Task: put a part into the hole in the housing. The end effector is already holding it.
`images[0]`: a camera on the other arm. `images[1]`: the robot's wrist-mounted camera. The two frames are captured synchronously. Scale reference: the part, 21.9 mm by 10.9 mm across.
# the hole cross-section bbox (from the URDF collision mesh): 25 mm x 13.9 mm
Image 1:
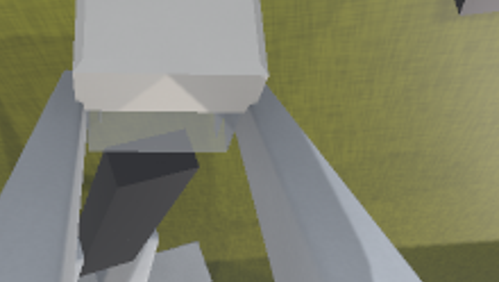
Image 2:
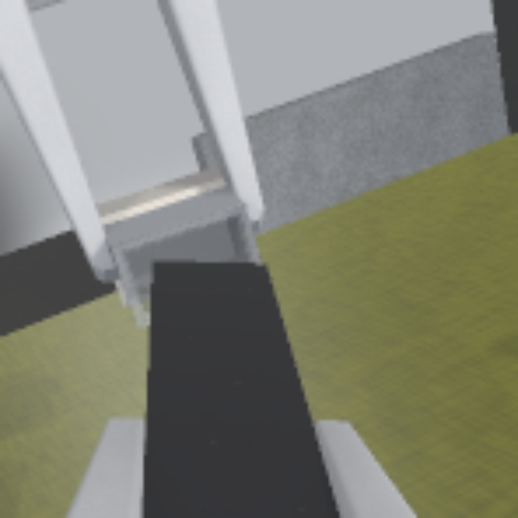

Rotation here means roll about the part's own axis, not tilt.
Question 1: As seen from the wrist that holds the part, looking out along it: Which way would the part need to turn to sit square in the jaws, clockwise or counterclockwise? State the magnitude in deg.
0°
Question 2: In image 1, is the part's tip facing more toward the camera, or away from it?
Toward
